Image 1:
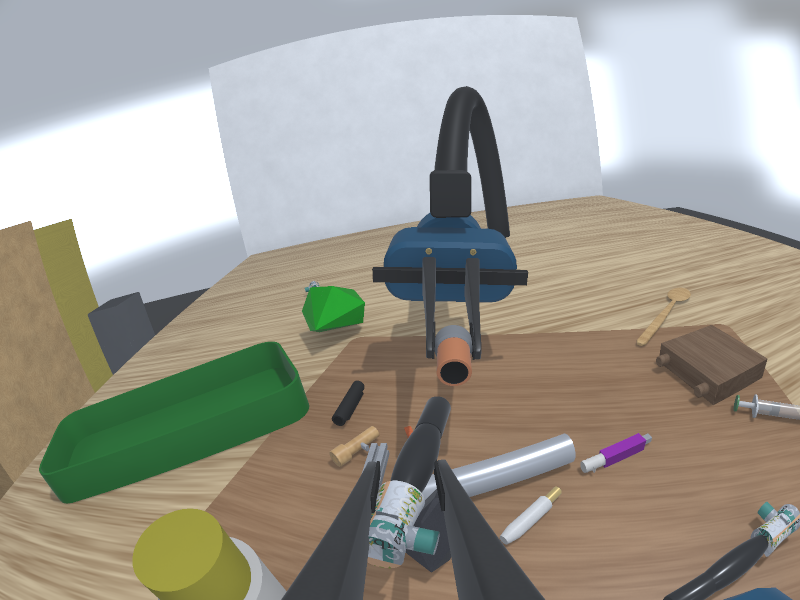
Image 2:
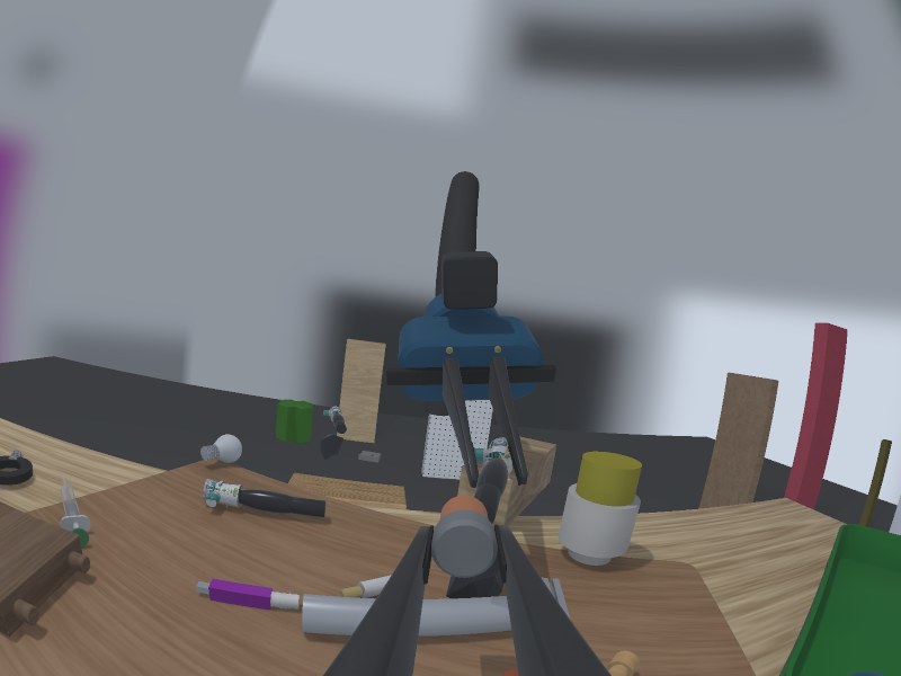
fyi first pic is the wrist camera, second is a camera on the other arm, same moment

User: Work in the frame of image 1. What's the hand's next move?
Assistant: Swing the gripped fitting's tail end 10.8 degrees right and 8.1 degrees farther from the camera, pivoting on its tip. Shift the gripped fitting 7.4 mm right and 6.2 mm closer to the camera. Then guide it straight in.
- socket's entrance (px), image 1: (454, 372)
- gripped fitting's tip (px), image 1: (438, 406)
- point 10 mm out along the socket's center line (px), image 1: (454, 385)
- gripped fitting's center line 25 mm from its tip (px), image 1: (425, 439)
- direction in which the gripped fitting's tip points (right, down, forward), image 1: [0.29, -0.30, 0.91]
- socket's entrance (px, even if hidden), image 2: (463, 516)
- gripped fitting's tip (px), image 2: (481, 516)
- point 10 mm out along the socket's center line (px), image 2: (463, 508)
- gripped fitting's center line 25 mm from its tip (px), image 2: (489, 491)
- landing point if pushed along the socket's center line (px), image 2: (483, 532)
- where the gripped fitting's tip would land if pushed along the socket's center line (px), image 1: (439, 382)
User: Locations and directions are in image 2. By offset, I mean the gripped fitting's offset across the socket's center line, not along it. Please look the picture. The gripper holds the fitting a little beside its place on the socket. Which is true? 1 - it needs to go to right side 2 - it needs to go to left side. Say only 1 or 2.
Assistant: 2
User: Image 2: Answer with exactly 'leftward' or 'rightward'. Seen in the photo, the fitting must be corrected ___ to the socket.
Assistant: leftward
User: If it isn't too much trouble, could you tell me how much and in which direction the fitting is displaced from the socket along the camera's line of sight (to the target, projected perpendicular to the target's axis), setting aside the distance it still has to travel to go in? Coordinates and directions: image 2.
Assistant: 6.9 mm away from the camera
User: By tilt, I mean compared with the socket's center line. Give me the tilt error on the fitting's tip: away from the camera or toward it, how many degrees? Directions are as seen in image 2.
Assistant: Away from the camera, 7.0°
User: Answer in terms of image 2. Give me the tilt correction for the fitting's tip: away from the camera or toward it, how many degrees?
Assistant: Toward the camera, 7.0°
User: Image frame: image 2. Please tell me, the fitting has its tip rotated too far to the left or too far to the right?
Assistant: Too far to the left.
